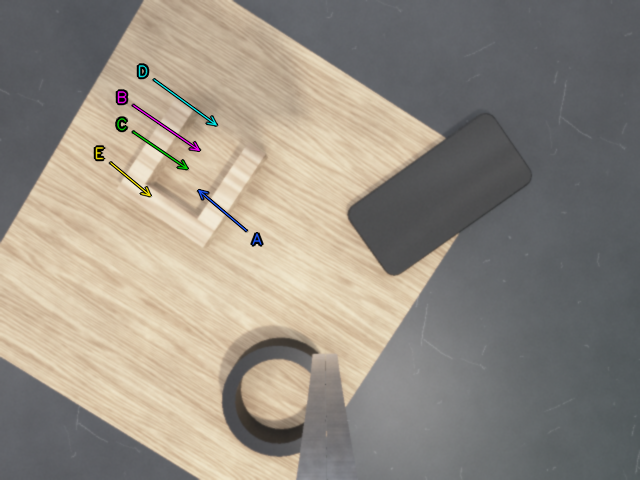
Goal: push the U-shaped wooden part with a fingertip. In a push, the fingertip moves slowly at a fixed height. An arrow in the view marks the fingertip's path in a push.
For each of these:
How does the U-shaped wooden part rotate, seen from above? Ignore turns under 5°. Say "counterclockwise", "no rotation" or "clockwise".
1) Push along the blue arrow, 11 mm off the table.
no rotation
